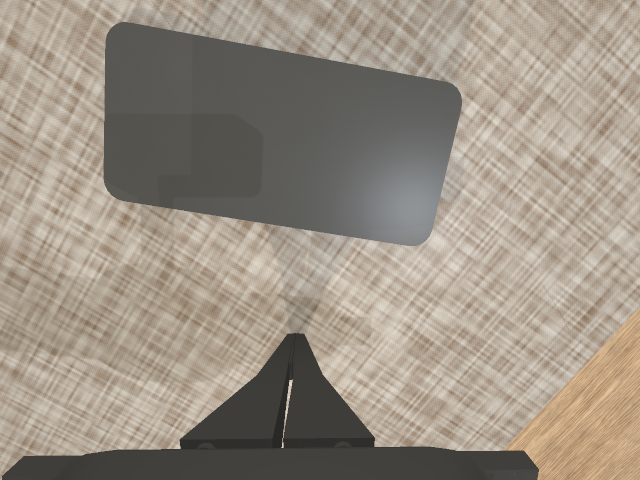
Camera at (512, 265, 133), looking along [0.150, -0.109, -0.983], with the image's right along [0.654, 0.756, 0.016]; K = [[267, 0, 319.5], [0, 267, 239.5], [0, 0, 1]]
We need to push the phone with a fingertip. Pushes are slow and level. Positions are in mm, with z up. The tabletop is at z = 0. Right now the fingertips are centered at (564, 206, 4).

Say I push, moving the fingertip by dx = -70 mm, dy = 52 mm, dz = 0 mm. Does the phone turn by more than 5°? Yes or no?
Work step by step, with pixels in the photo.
The push goes from (296, 340) to (279, 170).
In the photo, it goes mostly up.
The center of mass is at (281, 145).
The push's line passes through the center of mass.
Pushing up, through the center of mass, slides it with almost no turn.
Answer: No

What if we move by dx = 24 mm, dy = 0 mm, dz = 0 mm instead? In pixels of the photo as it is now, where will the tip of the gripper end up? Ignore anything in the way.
(325, 370)

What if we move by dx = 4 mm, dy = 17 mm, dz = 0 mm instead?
(325, 325)

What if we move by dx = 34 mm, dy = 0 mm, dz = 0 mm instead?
(337, 382)
